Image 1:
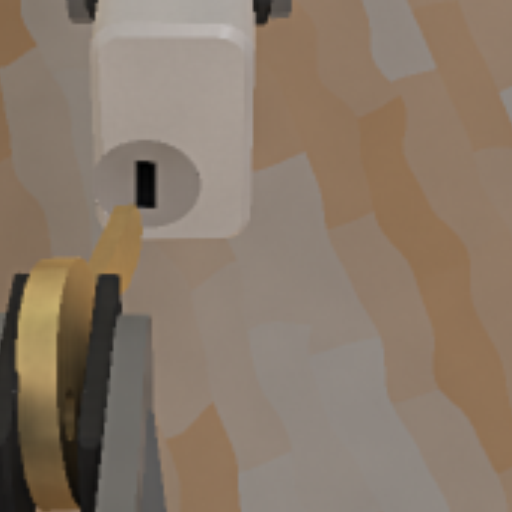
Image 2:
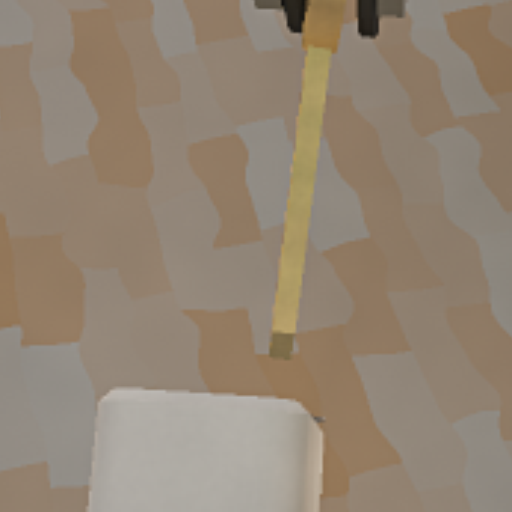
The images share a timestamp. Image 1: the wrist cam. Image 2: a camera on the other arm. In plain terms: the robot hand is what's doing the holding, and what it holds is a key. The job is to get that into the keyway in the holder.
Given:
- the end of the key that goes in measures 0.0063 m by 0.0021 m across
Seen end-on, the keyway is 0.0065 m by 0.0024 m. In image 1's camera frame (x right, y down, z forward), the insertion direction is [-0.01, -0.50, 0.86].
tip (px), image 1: (132, 223)
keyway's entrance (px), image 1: (146, 184)
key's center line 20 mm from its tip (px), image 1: (101, 294)
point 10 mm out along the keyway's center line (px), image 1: (140, 242)
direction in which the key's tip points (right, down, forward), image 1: [0.06, -0.18, 0.98]
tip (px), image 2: (279, 356)
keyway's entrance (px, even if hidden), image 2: (261, 415)
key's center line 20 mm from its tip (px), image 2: (306, 146)
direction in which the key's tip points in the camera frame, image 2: [-0.14, 0.97, 0.18]
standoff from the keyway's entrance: 5.8 mm
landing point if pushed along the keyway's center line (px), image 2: (274, 417)
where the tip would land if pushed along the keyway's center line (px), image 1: (135, 190)
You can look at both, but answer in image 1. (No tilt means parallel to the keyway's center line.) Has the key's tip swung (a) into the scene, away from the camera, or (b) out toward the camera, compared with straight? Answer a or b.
a
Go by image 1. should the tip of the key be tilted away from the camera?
no
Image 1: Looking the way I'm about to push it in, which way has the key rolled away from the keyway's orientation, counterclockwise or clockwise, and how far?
Counterclockwise, 7°.
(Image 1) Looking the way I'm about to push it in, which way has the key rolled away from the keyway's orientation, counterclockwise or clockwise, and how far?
Counterclockwise, 7°.
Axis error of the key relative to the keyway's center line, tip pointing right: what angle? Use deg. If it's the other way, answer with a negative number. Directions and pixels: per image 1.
+6
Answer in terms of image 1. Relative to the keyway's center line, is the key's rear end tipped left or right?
left
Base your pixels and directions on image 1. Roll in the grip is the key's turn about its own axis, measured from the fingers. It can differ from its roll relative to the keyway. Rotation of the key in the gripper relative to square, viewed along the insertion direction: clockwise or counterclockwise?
Counterclockwise
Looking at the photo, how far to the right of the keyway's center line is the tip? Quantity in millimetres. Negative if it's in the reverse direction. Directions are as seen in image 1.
-1.1
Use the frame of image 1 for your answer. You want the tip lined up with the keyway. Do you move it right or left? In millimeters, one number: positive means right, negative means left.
+1.1
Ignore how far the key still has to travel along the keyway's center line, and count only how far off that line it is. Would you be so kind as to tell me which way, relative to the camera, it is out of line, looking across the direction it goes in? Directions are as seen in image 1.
Away from the camera
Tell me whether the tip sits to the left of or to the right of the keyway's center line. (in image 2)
right
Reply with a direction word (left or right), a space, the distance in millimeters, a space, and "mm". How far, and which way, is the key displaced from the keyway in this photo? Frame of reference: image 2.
right 1.3 mm
